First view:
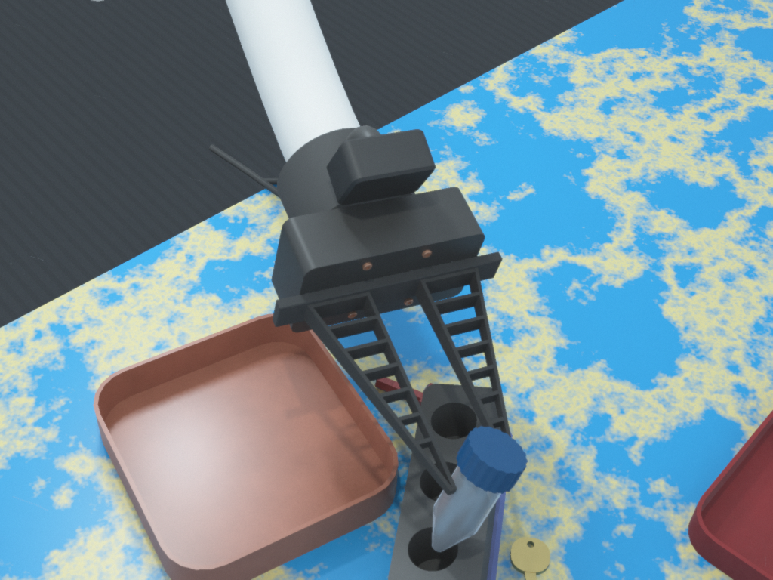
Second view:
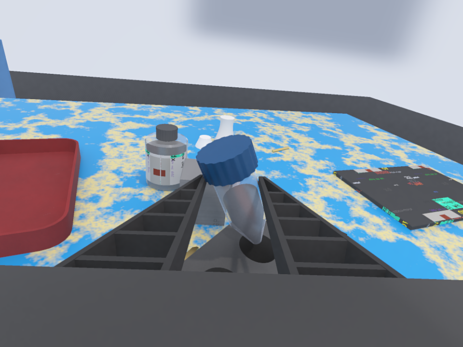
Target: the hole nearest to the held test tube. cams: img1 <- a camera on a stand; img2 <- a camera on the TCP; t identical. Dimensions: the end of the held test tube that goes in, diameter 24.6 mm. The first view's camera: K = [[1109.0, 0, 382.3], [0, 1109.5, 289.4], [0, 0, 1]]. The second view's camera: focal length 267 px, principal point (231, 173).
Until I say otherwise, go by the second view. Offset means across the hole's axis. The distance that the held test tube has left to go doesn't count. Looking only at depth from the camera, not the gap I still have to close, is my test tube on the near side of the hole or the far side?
It's on the far side.
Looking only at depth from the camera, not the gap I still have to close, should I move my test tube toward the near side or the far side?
Toward the near side.
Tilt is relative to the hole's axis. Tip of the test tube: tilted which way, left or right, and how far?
28.5° to the right
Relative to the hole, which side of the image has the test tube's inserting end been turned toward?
Right
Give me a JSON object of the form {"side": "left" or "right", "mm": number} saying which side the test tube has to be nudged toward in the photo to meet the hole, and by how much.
{"side": "right", "mm": 2.3}
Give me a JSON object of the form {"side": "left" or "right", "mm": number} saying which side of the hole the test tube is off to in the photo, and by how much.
{"side": "left", "mm": 2.3}
